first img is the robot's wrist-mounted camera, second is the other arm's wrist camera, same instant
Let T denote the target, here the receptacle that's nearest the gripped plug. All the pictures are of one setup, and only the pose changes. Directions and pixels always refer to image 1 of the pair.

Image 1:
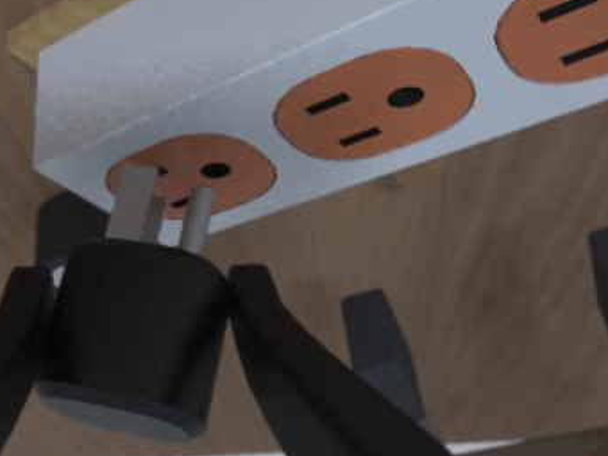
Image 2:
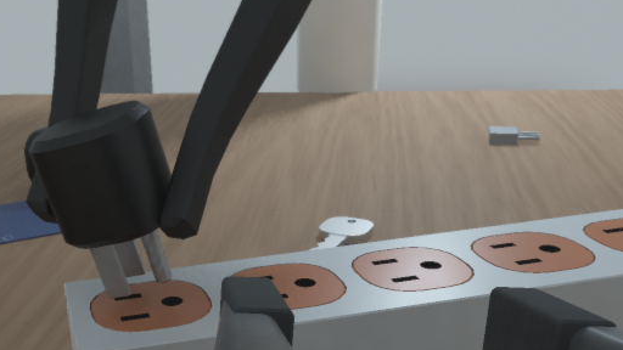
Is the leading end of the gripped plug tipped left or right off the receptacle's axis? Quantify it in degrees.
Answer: 14° right
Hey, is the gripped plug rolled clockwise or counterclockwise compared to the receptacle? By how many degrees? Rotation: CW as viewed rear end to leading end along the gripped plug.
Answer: 29° clockwise
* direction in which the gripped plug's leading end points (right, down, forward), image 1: [0.23, -0.92, 0.32]

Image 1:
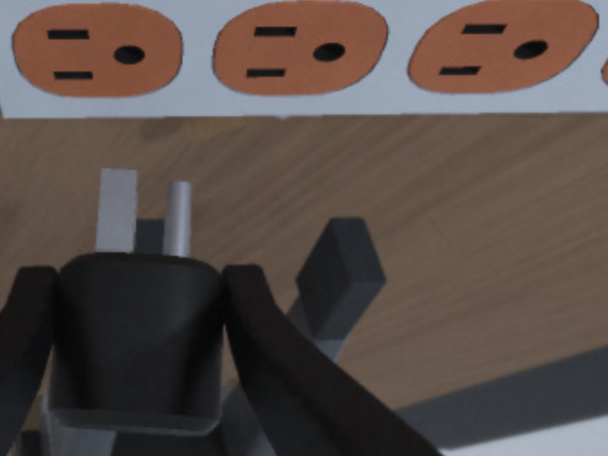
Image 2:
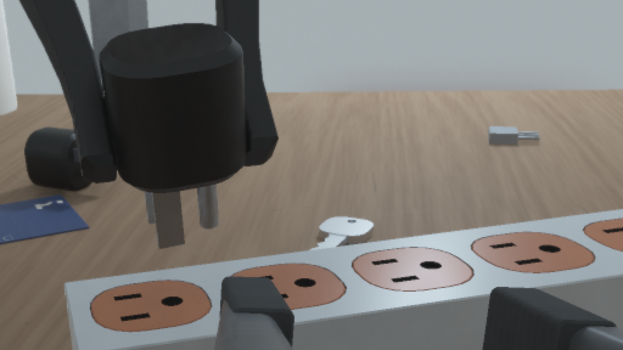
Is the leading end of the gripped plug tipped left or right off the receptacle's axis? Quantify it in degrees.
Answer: 4° right
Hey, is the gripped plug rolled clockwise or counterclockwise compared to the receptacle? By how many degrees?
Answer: 0°
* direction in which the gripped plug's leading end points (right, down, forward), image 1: [0.06, -0.97, 0.23]
